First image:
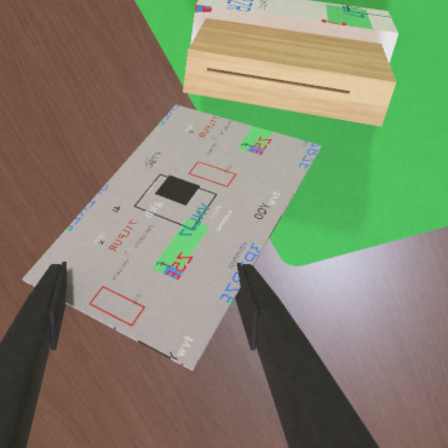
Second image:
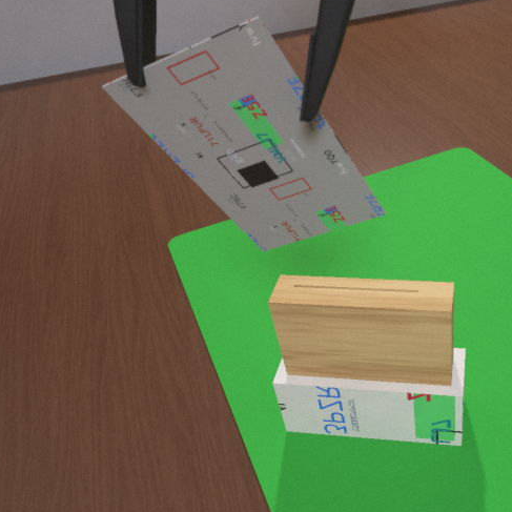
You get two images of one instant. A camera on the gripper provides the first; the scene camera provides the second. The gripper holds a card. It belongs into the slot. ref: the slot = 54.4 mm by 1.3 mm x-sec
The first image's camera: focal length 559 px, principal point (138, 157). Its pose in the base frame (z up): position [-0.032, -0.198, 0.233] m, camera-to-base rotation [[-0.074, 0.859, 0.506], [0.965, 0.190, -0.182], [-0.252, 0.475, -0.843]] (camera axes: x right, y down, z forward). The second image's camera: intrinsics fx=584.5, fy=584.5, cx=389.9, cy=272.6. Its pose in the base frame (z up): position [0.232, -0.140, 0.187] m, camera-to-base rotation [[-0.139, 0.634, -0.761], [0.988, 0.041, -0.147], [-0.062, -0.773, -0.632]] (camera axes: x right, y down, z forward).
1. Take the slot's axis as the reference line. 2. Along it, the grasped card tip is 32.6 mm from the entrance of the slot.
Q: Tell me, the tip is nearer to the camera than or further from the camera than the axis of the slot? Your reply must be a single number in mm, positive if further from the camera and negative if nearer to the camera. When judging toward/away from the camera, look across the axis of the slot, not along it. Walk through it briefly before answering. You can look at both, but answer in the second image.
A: The second image: tip at (322, 233), slot at (355, 288)
The first image: tip at (244, 124), slot at (276, 80)
Let g be the gap along the axis, d the offset away from the second image's camera, and s the offset to the right in the second image
s ≈ -9.8 mm
In the second image it looks 23.1 mm out along the axis: 0.76 g + 0.65 d + 0.02 s = 23.1
In the first image it looks 15.7 mm out along the axis: 0.36 g - 0.91 d - 0.2 s = 15.7
Solving: g = 32.6 mm, d = -2.2 mm
So: -2.2
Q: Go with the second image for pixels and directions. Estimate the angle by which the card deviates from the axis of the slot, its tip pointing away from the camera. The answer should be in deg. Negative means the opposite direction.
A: 11
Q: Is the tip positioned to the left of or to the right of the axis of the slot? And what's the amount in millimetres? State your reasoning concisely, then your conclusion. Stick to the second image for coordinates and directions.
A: Tip at (322, 233), slot at (355, 288)
Gap along the axis ≈ 32.6 mm
Pushed straight in, it lands at (333, 295)
Its miss has a component of 23.0 px to the left
Scale that way ≈ 2.35 px/mm
Offset = 23.0 / 2.35 = 9.8 mm
So: 9.8 mm left
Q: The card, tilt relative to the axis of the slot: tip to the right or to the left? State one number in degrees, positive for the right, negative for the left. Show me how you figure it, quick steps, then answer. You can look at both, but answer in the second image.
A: Tip at (322, 233)
50 mm back along its center line: (249, 143)
If it were straight, that would be at (302, 111)
The difference has a component of 56.1 px to the left
At about 3.05 px/mm, that's 56.1 / 3.05 = 18.4 mm
Its tail end leans asin(18.4 / 50) = 22° that way, so its tip points to the right
So: 22
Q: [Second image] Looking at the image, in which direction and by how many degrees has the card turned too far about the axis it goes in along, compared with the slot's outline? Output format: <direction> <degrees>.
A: counterclockwise 6
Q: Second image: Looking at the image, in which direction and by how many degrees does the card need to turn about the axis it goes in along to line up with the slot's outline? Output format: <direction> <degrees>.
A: clockwise 6
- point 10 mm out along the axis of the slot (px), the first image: (275, 90)
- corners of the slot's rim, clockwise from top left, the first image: (209, 68), (347, 90), (346, 93), (209, 71)
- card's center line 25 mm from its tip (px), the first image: (210, 170)
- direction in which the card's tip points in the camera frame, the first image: [0.54, -0.62, 0.57]
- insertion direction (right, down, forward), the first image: [0.25, -0.47, 0.84]
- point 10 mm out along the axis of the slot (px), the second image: (352, 270)
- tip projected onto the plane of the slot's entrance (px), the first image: (251, 89)
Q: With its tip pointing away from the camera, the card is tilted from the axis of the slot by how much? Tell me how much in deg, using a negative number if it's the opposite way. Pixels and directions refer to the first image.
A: -17
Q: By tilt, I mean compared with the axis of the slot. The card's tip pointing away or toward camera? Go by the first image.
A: toward
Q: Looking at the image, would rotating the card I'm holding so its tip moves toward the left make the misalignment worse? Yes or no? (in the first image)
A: No
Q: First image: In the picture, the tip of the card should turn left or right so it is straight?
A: left
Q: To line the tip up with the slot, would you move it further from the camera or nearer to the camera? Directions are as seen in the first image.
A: nearer
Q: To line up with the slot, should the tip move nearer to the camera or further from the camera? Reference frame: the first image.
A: nearer
